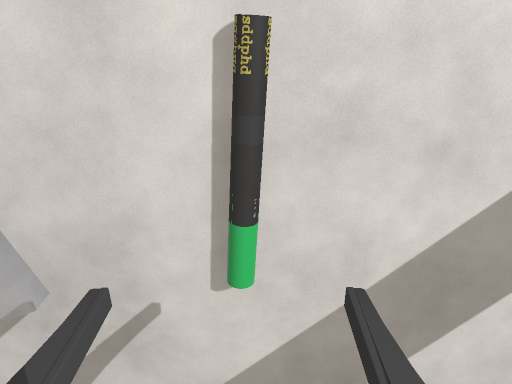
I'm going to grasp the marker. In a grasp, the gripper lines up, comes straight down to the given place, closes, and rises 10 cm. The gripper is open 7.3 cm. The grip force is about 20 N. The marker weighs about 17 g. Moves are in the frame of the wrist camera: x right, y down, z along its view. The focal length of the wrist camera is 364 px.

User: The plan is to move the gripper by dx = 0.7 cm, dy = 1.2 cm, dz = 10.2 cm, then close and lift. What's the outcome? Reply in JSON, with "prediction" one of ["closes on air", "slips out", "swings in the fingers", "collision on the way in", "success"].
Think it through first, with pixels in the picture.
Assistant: Open fingertips: (191, 266) and (314, 266)
Their height above the table: 0.3 cm
Way in: clear.
The fingers overlap it by 1.3 cm from their tips.
Width at the pads: 1.5 cm
Once gripped, the pads press on it head-on.
Weight: about 17 g
Center of mass: (245, 168), 6.4 cm horizontally from the middle of where it's gripped
The pads can hold that.
Answer: {"prediction": "success"}

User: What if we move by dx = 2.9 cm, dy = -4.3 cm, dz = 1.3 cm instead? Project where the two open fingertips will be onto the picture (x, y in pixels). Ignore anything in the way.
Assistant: (209, 162) and (418, 161)

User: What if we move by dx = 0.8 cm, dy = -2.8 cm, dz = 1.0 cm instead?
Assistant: (144, 205) and (360, 204)

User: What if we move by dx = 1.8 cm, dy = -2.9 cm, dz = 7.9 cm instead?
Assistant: (203, 199) and (341, 198)
